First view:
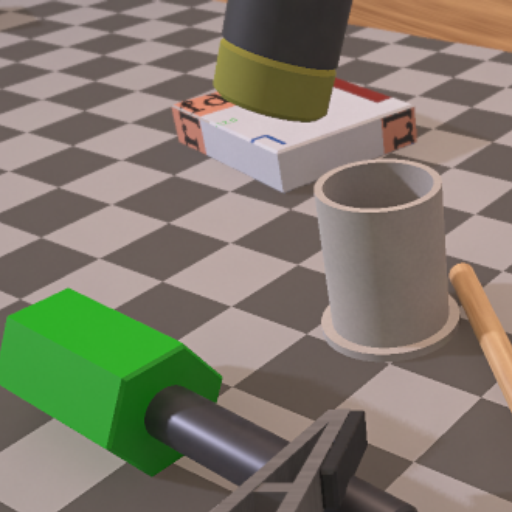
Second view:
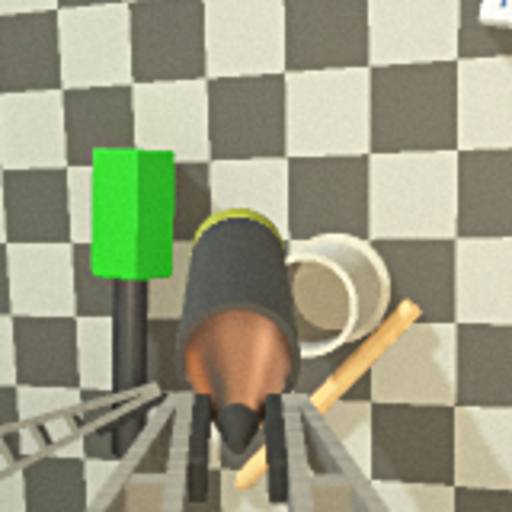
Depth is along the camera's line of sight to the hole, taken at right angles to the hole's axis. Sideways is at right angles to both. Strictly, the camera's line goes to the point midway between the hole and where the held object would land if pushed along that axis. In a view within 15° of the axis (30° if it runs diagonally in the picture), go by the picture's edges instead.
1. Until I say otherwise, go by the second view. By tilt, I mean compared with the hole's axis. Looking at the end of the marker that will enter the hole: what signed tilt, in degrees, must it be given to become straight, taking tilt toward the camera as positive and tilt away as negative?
12°

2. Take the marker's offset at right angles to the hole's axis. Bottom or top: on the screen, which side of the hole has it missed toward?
top

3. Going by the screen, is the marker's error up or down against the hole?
The error is up on the screen.

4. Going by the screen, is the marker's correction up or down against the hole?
The correction is down on the screen.

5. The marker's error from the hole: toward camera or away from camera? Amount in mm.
Away from camera, 4.0 mm.

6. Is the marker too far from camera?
Yes

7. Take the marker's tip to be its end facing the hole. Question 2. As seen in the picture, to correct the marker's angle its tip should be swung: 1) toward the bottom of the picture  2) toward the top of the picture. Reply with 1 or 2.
1

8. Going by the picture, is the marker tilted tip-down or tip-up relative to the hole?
tip-up
